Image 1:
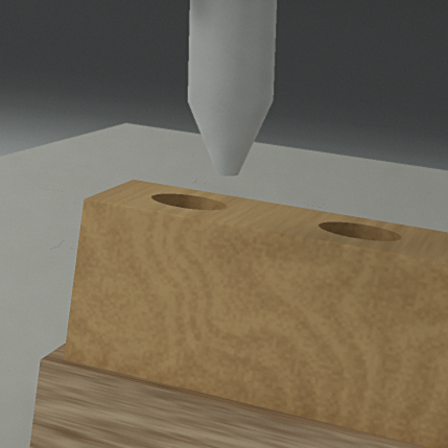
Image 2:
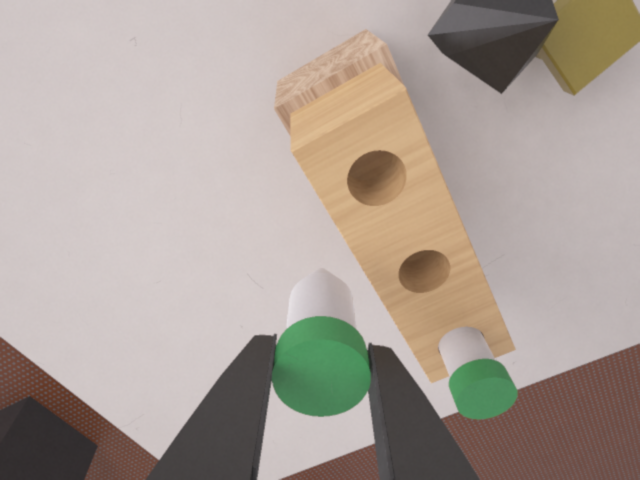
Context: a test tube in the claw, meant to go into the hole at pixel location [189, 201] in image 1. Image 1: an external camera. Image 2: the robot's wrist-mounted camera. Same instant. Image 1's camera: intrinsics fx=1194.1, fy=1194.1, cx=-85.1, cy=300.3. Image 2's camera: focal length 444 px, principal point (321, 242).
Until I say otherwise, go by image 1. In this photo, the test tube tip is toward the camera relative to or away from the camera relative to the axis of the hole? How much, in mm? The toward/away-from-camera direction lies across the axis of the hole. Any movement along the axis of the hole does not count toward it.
32 mm toward
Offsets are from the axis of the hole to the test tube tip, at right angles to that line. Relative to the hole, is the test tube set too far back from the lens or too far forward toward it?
Too far forward toward the lens, 32 mm.
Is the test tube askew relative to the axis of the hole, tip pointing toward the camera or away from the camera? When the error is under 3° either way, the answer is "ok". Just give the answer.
ok
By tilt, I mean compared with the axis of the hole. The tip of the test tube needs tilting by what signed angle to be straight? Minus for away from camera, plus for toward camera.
-2°
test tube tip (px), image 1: (227, 174)
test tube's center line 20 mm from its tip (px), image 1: (230, 84)
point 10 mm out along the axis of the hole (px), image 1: (195, 162)
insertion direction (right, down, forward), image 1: [-0.08, 0.96, 0.28]
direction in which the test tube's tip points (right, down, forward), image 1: [0.03, 0.97, 0.22]
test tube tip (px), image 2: (321, 274)
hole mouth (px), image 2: (376, 179)
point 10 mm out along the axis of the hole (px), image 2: (382, 192)
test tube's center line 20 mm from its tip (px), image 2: (321, 308)
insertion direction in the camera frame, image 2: [-0.06, -0.52, 0.85]
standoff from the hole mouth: 13 mm
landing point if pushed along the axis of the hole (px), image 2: (319, 252)
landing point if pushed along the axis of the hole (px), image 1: (218, 230)
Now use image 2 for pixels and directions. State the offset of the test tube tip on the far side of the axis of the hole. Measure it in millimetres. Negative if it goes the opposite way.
22
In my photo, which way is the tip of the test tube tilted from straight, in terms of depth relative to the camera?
Away from the camera
